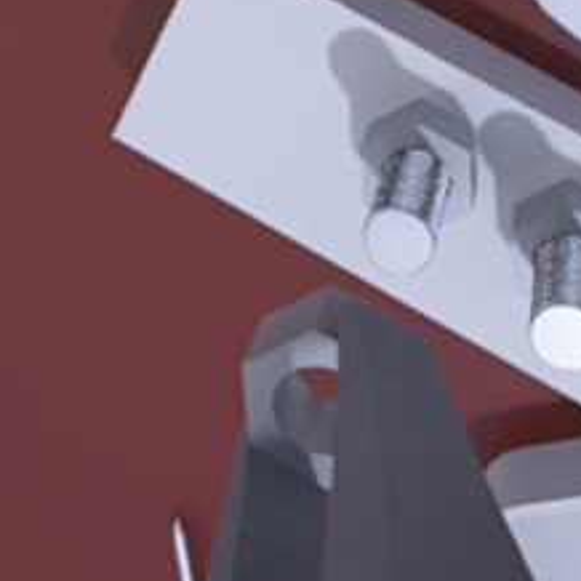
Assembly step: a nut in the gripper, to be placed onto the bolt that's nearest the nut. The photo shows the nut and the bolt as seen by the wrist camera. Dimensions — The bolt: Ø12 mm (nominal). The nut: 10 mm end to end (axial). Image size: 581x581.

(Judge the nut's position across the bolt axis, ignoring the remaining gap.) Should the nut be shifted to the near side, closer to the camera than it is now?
No
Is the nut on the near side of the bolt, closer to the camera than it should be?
Yes
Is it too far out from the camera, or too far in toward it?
Too far in toward the camera, 2.7 mm.
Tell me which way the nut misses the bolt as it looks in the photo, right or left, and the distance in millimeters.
Left, 3.5 millimeters
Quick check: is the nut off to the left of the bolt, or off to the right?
It's off to the left.
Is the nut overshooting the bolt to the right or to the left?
left
